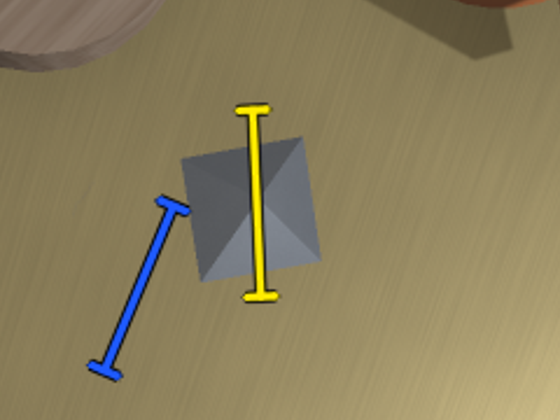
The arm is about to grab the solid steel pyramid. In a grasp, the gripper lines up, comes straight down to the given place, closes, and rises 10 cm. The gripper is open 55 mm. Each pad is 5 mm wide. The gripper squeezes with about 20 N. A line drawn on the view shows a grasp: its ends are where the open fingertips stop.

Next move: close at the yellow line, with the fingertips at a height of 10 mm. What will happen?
It slips out of the fingers as they lift.
